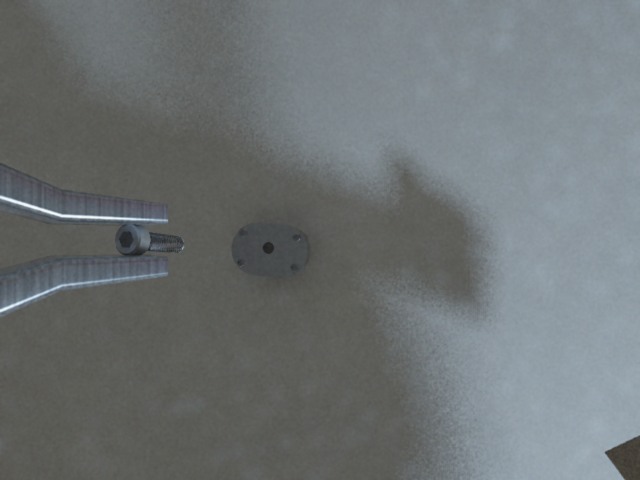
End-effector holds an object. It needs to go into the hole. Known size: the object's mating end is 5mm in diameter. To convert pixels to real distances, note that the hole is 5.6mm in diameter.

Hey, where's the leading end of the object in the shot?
(177, 244)

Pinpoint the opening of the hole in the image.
(268, 247)

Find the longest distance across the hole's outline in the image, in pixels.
12 px

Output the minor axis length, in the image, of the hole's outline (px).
11 px

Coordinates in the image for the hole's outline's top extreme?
(268, 242)

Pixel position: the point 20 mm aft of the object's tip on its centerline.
(126, 239)

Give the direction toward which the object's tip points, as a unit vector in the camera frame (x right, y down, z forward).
[0.31, 0.07, 0.95]

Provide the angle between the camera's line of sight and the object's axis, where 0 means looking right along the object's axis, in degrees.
36 degrees

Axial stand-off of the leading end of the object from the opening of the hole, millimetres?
83 mm

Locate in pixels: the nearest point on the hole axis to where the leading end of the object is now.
(176, 244)

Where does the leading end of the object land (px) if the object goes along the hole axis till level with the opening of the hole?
(268, 248)

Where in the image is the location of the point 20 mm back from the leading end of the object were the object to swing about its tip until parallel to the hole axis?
(134, 242)

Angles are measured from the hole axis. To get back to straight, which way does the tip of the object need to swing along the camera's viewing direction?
Away from the camera

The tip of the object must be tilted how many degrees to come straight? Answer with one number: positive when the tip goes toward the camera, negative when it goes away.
-7°

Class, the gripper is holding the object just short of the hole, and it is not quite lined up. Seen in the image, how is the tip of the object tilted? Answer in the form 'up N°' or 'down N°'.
down 2°

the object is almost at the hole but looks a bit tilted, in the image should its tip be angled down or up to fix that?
its tip should be angled up.
